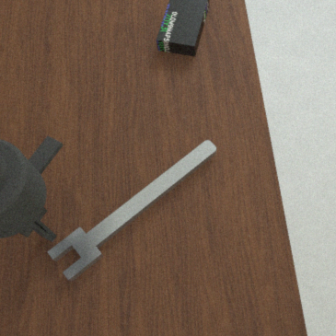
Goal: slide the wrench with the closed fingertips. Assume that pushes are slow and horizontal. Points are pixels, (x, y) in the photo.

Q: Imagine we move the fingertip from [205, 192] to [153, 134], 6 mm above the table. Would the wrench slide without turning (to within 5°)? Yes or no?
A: No
